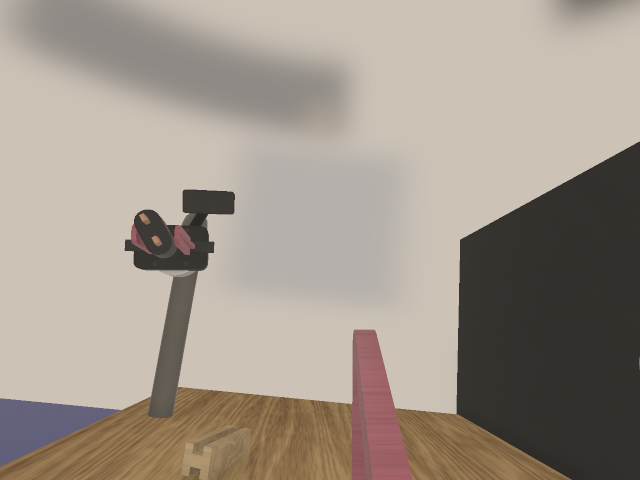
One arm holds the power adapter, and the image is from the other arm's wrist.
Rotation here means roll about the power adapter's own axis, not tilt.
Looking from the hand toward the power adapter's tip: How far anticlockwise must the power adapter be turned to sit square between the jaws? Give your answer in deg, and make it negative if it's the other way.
30
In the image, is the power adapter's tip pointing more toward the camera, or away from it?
toward
